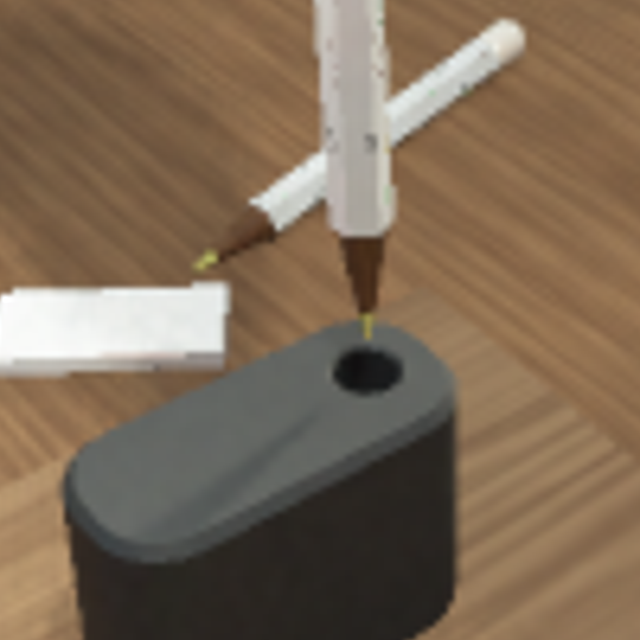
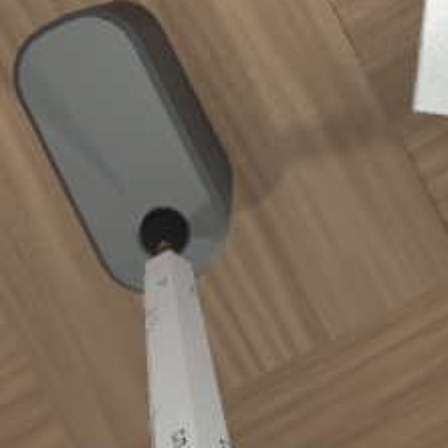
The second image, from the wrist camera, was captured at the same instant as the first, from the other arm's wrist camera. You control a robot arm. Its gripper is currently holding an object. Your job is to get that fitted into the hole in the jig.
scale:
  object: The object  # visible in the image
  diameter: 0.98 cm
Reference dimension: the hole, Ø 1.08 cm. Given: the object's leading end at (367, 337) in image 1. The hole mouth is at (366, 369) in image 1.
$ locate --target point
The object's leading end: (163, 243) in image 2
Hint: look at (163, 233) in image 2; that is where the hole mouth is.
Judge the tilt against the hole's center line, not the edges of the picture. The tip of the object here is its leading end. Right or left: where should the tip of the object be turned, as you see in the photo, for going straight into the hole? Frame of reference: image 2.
right
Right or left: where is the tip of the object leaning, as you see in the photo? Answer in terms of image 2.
left
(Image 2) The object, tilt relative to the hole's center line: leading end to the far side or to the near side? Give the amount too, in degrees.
3° to the far side
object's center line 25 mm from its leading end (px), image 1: (360, 196)
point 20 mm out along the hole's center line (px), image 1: (364, 270)
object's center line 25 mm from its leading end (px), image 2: (168, 284)
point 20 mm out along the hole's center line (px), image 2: (152, 263)
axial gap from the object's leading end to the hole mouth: 6.1 mm
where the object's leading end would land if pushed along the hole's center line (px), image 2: (166, 235)
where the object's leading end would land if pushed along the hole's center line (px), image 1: (368, 366)
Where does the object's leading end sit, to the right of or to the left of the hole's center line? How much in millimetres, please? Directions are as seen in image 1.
0.3 mm right
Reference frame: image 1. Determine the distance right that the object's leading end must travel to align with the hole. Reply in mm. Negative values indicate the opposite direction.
-0.3
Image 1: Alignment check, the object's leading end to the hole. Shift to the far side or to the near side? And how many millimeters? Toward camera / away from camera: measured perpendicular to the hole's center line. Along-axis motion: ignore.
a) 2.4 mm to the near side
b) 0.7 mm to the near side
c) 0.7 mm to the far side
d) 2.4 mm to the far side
b
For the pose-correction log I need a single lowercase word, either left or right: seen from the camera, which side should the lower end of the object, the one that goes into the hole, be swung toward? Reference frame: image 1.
left
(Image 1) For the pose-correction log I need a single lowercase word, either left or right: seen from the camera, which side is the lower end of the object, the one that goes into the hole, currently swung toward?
right
